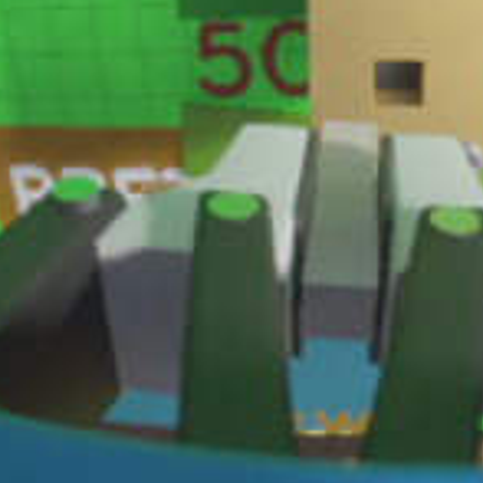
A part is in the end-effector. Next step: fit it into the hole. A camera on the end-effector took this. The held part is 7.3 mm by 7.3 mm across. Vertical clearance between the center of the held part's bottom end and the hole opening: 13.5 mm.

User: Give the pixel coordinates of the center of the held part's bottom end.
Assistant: [348, 145]
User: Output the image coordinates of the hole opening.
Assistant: [399, 84]
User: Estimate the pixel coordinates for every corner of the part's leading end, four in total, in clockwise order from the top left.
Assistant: [324, 121], [376, 124], [372, 169], [322, 166]
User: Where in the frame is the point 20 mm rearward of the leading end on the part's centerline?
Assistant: [343, 224]
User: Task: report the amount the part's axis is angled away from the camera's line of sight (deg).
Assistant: 28
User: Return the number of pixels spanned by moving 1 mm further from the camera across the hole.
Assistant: 5.9
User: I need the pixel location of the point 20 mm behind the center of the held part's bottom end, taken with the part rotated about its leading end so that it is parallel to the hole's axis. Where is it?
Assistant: [343, 224]
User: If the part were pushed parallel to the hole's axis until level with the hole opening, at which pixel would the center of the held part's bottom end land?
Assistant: [351, 106]
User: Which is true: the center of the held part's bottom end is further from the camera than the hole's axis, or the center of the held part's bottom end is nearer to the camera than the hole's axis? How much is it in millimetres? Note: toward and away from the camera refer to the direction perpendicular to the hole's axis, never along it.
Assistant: 3.6 mm further
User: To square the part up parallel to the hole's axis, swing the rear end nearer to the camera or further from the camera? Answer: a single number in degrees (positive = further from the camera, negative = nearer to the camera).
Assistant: 0
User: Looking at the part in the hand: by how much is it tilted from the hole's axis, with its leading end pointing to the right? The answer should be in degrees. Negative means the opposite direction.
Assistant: 0
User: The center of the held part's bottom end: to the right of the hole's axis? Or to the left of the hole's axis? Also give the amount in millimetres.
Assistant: 7.5 mm left
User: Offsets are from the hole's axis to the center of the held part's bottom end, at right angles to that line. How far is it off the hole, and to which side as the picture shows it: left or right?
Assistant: 7.5 mm to the left
